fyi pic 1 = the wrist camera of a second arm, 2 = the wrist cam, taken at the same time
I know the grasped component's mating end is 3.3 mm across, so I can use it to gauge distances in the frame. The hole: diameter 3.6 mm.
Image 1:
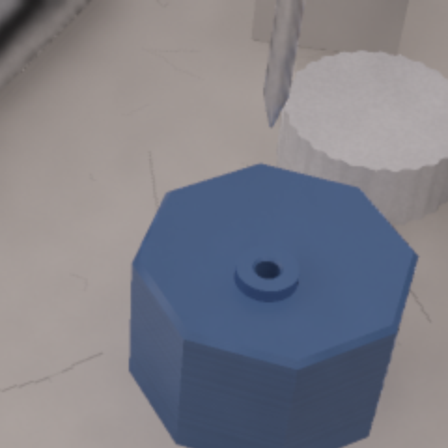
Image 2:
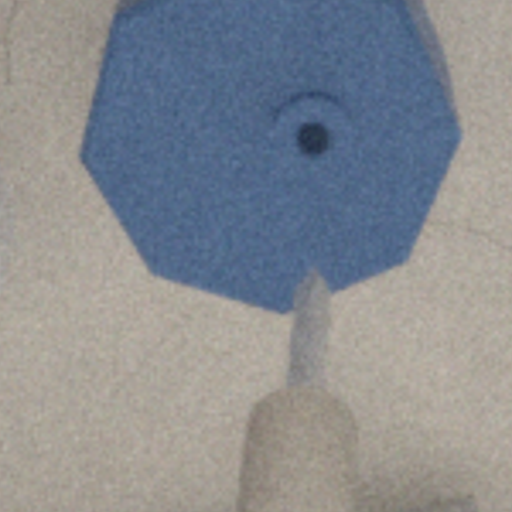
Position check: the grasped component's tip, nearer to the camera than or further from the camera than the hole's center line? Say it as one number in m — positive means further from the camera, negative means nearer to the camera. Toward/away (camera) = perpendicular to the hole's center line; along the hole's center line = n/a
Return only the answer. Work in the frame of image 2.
0.0025
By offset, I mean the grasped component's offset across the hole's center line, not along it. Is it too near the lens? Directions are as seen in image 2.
No
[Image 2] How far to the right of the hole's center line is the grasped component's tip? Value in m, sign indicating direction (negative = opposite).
0.0001
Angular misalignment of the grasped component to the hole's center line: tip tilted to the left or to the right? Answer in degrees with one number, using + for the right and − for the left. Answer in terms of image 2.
2
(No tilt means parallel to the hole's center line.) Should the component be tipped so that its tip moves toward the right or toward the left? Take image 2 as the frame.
Its tip should move toward the left.
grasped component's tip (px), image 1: (271, 126)
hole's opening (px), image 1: (267, 267)
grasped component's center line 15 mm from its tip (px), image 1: (287, 21)
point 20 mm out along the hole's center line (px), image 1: (284, 155)
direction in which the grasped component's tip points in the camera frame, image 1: [-0.09, 0.62, 0.78]
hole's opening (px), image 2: (313, 140)
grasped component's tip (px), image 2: (314, 268)
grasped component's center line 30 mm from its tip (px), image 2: (300, 459)
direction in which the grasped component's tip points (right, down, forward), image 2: [0.04, -0.65, 0.76]
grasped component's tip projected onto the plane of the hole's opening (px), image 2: (314, 163)
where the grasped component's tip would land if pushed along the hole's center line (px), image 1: (253, 259)
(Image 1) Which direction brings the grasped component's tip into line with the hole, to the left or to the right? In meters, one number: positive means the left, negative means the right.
-0.0021
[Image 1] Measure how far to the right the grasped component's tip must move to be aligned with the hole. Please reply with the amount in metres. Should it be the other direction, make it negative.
0.0021
